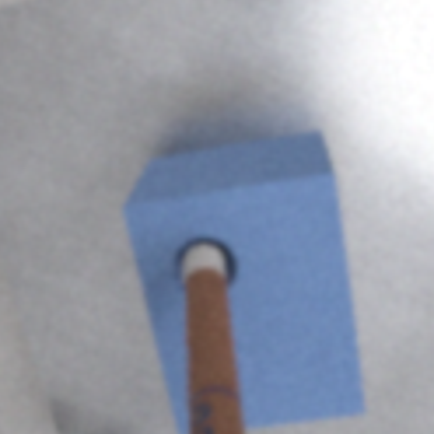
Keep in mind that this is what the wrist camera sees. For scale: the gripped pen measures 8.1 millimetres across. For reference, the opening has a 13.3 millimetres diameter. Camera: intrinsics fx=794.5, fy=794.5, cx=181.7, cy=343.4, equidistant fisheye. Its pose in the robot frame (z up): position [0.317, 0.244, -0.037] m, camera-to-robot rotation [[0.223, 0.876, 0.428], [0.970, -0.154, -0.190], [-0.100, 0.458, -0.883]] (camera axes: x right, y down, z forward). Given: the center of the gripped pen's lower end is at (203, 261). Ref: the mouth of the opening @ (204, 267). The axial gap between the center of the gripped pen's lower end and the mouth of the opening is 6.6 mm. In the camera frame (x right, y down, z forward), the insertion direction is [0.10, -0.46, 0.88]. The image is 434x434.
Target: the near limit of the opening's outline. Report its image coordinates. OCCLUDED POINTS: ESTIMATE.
(210, 239)
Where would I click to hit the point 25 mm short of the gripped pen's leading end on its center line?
(208, 322)
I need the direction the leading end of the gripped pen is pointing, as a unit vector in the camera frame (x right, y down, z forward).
[-0.01, -0.52, 0.85]
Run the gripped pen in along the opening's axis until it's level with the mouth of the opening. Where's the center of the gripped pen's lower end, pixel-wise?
(206, 249)
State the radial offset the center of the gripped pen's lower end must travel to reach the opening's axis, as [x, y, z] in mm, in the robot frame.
[4.0, -1.1, 0.0]
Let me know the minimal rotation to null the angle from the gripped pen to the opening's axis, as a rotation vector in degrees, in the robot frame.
[5, -6, 0]
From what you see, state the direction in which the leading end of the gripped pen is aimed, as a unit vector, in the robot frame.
[-0.10, -0.09, -0.99]
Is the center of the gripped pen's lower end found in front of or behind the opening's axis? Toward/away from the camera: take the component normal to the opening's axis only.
in front
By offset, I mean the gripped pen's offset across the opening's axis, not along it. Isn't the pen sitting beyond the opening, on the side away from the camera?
No
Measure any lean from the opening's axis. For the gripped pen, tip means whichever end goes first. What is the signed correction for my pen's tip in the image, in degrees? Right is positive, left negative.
7°
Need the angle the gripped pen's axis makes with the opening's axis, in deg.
8
